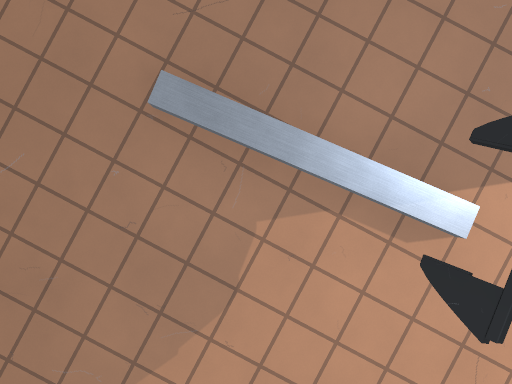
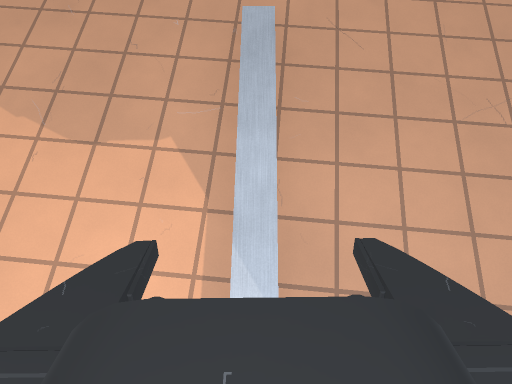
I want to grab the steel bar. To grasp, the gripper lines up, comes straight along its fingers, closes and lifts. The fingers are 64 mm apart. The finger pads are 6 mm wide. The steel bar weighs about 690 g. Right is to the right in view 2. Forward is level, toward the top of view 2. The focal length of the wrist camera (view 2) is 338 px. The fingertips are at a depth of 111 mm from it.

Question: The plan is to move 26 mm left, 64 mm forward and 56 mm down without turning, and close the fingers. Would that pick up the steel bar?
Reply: No

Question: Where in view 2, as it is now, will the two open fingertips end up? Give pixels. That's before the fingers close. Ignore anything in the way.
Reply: [151, 159] and [267, 158]

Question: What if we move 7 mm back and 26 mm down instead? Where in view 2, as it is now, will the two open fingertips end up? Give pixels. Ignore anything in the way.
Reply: [173, 281] and [338, 279]

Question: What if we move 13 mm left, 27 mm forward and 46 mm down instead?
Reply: [162, 216] and [294, 215]

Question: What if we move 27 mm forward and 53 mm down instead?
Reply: [192, 220] and [319, 219]

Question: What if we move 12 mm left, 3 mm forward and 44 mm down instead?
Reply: [157, 264] and [299, 262]

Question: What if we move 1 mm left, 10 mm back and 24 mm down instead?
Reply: [167, 289] and [336, 287]

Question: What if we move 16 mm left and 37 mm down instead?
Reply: [144, 268] and [294, 266]
